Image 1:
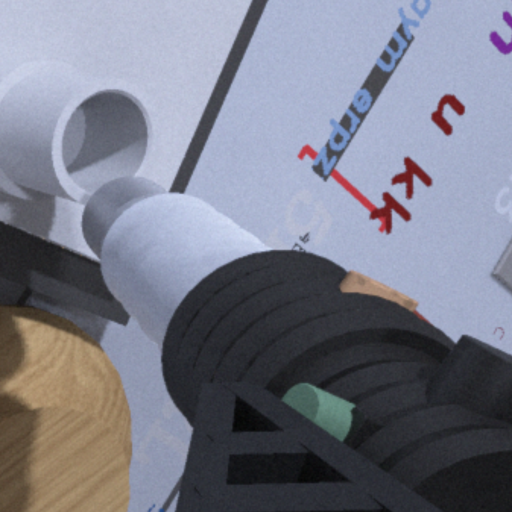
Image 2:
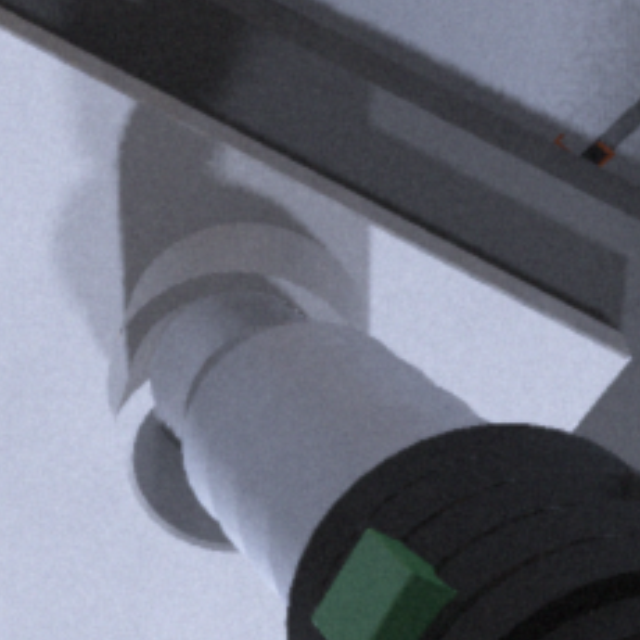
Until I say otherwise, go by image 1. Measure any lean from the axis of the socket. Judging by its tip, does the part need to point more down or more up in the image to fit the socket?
down
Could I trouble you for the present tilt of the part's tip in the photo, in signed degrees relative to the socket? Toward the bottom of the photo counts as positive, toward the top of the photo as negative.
-10°
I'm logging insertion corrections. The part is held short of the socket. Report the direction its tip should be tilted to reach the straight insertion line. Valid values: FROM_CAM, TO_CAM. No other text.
TO_CAM
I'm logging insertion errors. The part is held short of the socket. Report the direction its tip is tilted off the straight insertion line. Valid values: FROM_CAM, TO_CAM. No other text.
FROM_CAM
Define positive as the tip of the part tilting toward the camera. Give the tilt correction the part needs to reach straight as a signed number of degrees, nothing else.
18
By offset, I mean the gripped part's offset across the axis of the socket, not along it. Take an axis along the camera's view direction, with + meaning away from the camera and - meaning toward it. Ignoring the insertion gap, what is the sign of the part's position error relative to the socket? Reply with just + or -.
+
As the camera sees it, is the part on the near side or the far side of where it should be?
the far side
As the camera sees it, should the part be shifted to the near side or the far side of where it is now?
the near side
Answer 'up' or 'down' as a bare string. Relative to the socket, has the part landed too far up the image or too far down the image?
down
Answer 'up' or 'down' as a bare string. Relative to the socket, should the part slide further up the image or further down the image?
up
